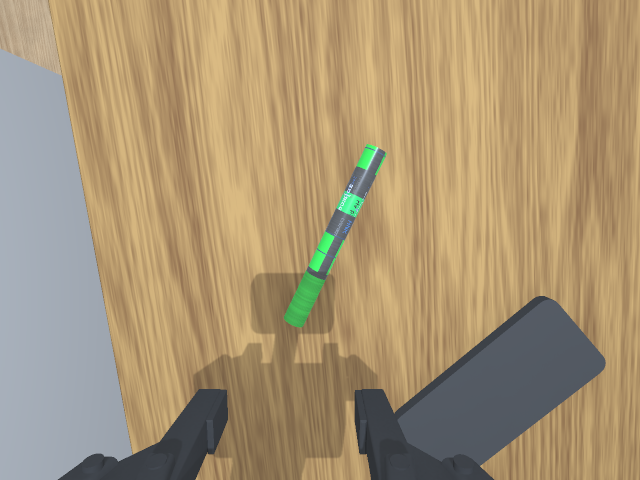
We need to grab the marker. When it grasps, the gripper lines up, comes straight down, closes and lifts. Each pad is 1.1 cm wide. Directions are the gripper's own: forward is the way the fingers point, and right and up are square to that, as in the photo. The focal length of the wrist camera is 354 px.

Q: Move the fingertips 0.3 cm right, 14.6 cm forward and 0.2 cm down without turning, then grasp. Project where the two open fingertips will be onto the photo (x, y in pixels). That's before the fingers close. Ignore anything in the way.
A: (283, 289) and (340, 289)

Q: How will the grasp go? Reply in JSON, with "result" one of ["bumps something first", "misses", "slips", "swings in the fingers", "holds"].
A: {"result": "holds"}

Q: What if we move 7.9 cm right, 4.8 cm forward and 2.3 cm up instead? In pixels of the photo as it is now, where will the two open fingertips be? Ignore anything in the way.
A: (422, 296) and (514, 296)

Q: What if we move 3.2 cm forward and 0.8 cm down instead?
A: (247, 377) and (347, 377)

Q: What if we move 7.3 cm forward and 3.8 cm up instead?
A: (261, 254) and (342, 254)

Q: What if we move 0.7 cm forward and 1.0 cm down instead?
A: (233, 418) and (352, 419)
